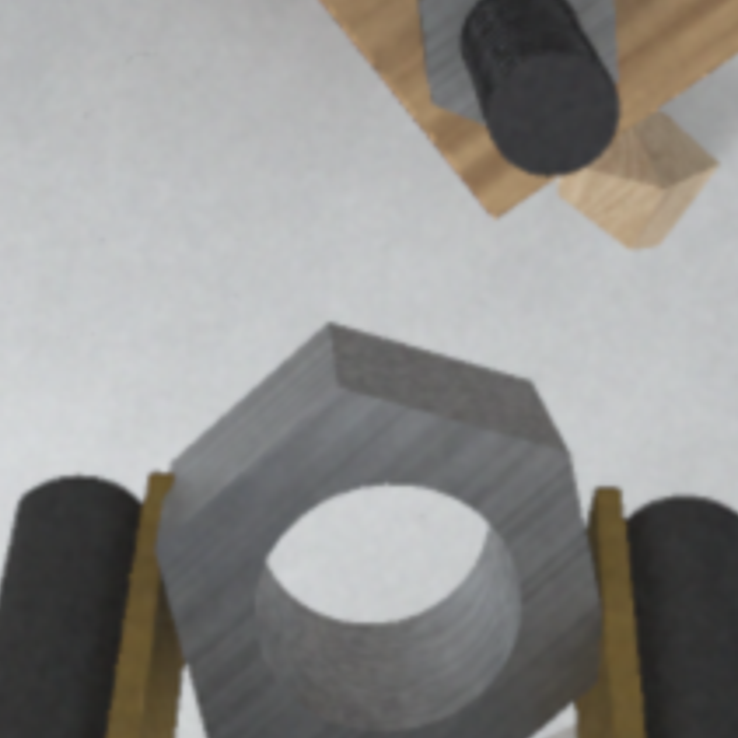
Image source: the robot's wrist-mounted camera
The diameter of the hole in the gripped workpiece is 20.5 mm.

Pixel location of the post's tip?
(554, 117)
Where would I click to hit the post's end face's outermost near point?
(542, 59)
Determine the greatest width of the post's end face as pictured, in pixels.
127 px
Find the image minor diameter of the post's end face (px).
116 px
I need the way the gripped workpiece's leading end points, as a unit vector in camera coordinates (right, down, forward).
[-0.07, -0.21, 0.98]
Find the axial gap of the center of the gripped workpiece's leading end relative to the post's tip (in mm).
88.9 mm
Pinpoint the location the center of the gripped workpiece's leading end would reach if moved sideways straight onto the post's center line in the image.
(708, 463)
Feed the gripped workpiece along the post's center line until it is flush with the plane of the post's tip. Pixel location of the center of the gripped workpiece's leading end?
(351, 151)
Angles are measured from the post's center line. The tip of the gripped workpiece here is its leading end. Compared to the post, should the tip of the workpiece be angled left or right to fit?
Right.
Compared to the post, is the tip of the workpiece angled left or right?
Left.
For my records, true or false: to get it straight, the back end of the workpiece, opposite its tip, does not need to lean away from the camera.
False
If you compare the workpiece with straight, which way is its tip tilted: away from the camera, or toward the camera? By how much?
Away from the camera, 10 degrees
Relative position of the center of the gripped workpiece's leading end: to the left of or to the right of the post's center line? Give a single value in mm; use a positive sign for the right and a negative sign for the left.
-29.6
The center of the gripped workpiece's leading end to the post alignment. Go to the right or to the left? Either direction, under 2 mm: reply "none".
right
